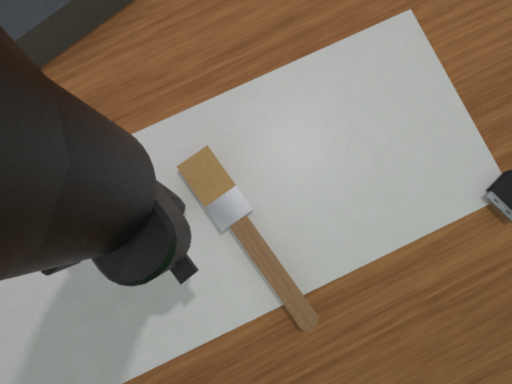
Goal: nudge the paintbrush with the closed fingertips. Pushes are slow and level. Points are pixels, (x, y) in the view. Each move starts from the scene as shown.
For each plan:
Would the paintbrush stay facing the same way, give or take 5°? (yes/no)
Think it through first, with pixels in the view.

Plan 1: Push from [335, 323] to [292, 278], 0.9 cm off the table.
Center of mass: [242, 227]
The line of the push goes through the center of mass.
That leaves almost no lever to turn it.
Answer: yes

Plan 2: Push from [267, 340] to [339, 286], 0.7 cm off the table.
Center of mass: [242, 227]
Looking along the push, its line passes 9.2 cm right of the center of mass.
Pushing on the right turns it counterclockwise.
Answer: no
